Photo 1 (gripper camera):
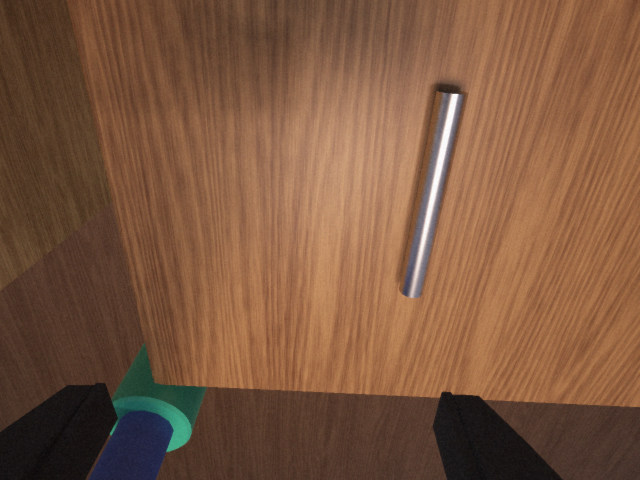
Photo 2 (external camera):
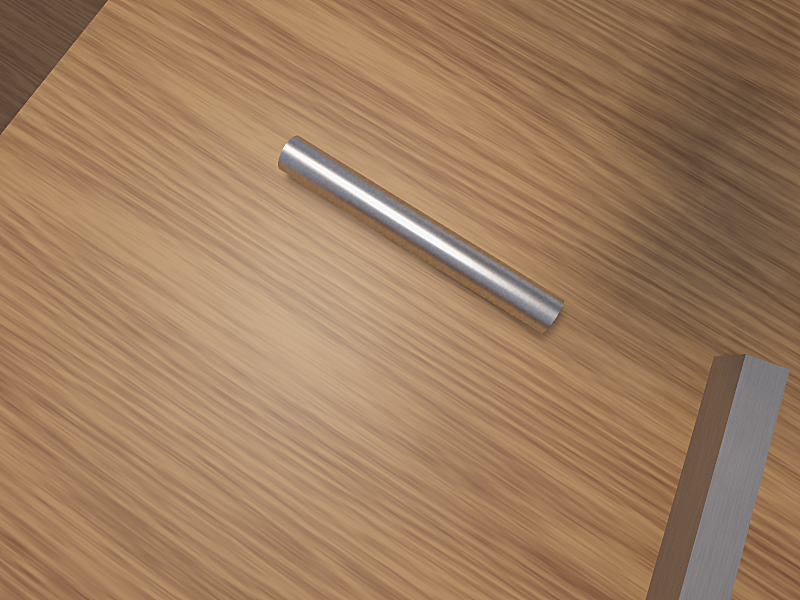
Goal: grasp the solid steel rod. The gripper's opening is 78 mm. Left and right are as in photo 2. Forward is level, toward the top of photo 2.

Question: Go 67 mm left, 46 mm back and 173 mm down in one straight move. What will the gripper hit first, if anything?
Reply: Nothing
